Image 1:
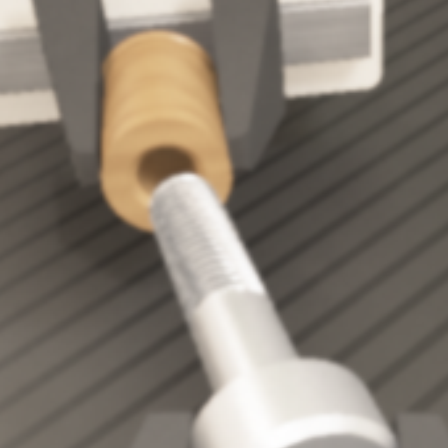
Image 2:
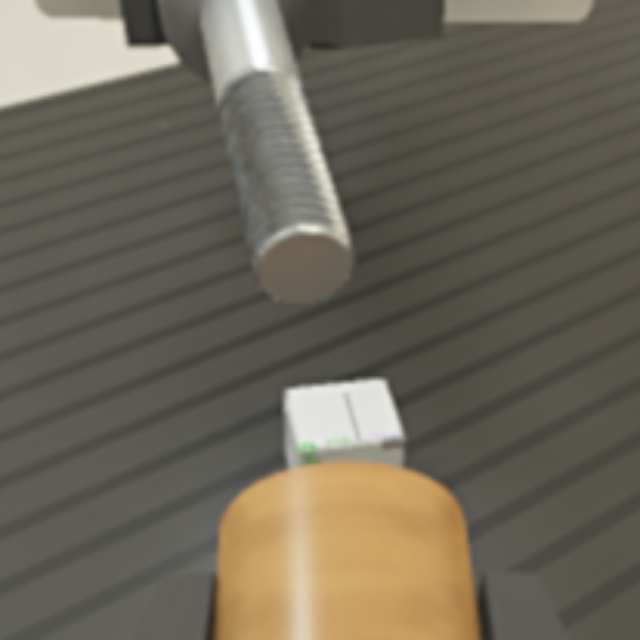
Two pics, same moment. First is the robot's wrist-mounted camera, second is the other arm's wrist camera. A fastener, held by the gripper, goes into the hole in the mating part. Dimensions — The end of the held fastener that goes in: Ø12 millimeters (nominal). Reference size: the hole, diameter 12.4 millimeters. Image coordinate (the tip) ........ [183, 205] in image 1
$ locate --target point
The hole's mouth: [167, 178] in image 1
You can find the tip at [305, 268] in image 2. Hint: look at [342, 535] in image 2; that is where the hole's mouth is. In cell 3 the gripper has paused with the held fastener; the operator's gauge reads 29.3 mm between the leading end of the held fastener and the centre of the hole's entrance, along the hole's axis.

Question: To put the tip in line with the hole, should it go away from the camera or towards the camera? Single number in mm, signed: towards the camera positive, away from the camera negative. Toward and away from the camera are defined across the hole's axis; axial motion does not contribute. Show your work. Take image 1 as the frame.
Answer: Image 1: tip at [183, 205], hole at [167, 178]
Image 2: tip at [305, 268], hole at [342, 535]
Let g be the gap along the axis, d the offset away from image 1's camera, and s the offset to the right in image 1
s ≈ 2.4 mm
In image 1 it looks 4.6 mm out along the axis: 0.5 g + 0.87 d - 0.01 s = 4.6
In image 2 it looks 30.7 mm out along the axis: 0.84 g - 0.55 d - 0.02 s = 30.7
Solving: g = 29.1 mm, d = -11.4 mm
Answer: -11.4

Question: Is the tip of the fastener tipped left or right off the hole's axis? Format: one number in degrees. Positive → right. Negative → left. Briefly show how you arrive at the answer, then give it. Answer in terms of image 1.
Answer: Tip at [183, 205]
50 mm back along its center line: [268, 404]
If it were straight, that would be at [205, 420]
The difference has a component of 64.2 px right
At about 8.13 px/mm, that's 64.2 / 8.13 = 7.9 mm
Its back end leans asin(7.9 / 50) = 9° that way, so its tip points left
Answer: -9

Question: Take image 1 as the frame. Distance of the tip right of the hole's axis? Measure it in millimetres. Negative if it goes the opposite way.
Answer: 2.4
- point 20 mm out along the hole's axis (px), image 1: [171, 233]
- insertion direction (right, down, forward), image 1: [-0.15, -0.63, 0.76]
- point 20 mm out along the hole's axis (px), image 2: [336, 394]
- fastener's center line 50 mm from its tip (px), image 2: [244, 36]
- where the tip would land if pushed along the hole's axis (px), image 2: [310, 472]
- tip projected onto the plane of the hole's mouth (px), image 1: [174, 125]

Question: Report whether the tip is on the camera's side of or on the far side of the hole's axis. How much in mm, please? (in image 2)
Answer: camera's side, 11.4 mm

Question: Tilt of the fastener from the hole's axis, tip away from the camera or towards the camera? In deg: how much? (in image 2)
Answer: away, 1 deg
